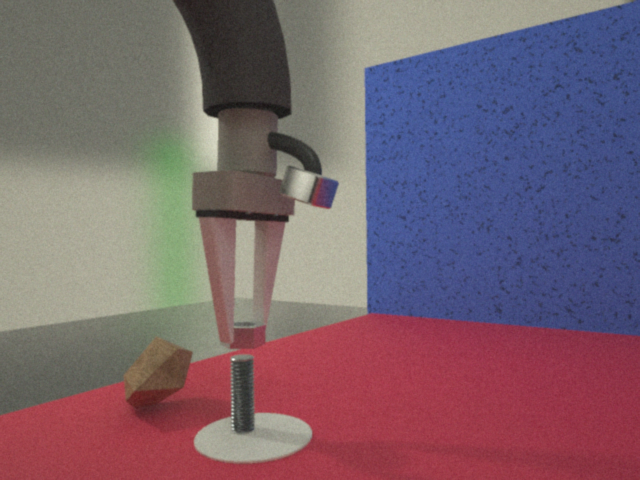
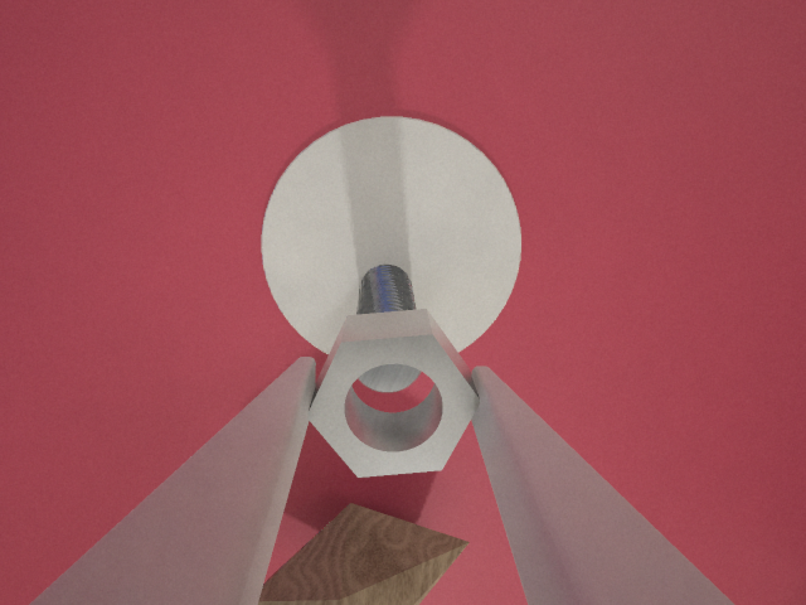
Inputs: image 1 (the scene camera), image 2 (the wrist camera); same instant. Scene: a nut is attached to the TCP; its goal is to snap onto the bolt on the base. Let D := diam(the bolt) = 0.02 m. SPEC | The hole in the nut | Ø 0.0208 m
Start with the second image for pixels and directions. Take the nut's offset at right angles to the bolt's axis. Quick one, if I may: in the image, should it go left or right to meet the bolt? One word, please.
left
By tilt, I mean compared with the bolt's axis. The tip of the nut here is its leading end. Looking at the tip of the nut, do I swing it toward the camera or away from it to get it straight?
Toward
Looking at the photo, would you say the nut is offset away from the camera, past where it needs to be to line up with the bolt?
No
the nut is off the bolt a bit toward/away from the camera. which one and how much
toward, 1.8 mm
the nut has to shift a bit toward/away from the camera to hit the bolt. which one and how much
away, 1.8 mm
